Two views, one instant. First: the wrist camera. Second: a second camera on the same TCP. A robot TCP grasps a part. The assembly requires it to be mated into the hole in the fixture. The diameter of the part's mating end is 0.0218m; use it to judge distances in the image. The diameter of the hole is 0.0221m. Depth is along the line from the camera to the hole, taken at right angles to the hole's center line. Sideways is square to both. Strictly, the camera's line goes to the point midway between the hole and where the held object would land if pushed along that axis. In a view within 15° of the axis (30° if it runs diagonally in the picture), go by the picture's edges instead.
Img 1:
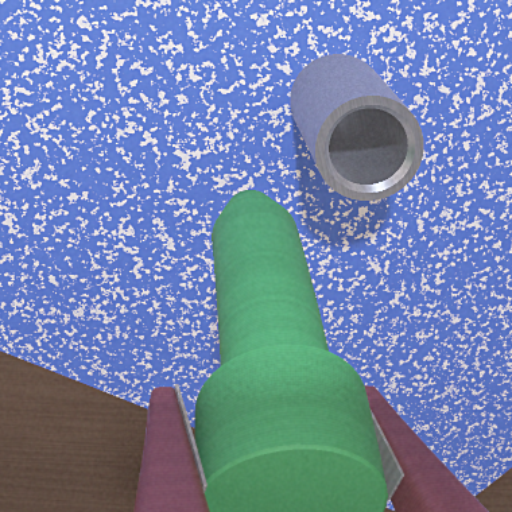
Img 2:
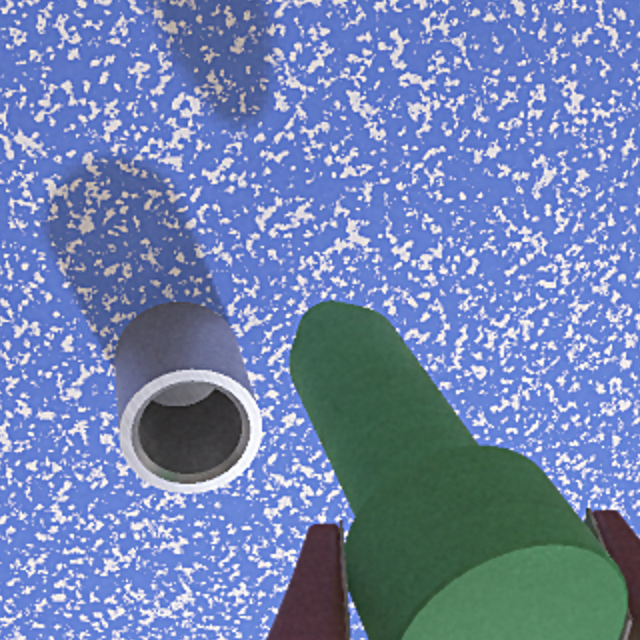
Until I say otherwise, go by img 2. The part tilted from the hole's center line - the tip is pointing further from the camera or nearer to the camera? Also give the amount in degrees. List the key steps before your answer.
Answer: If it were straight, the part would be seen about 28° from end-on
It's seen about 29° from end-on
Its back end leans 29 - 28 = 1° further from the camera, so its tip points nearer to the camera
Answer: Nearer, 1°

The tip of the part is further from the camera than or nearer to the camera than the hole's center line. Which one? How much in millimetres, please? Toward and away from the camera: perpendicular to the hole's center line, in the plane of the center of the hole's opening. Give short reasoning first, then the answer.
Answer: Img 2: tip at (328, 329), hole at (191, 433)
Img 1: tip at (250, 211), hole at (370, 150)
Let g be the gap along the axis, d the offset away from img 2's camera, and s the offset to the right in img 2
s ≈ 33.4 mm
In img 2 it looks -15.2 mm out along the axis: 0.51 g + 0.85 d - 0.13 s = -15.2
In img 1 it looks -3.3 mm out along the axis: 0.49 g - 0.73 d - 0.47 s = -3.3
Solving: g = 3.3 mm, d = -14.8 mm
Answer: Nearer, 14.8 mm

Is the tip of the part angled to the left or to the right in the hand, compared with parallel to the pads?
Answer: Left

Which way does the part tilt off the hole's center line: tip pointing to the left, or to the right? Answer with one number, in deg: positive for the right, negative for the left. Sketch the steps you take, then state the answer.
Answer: Tip at (328, 329)
50 mm back along its center line: (404, 460)
If it were straight, that would be at (397, 461)
The difference has a component of 7.6 px to the right
At about 6.33 px/mm, that's 7.6 / 6.33 = 1.2 mm
Its back end leans asin(1.2 / 50) = 1° that way, so its tip points to the left
Answer: -1
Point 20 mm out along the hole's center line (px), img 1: (393, 186)
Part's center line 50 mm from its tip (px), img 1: (271, 332)
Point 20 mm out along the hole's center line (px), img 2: (201, 486)
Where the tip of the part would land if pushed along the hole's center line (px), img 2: (325, 323)
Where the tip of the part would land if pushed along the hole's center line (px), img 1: (248, 205)

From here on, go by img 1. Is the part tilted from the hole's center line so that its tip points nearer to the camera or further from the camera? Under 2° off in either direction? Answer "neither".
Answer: neither
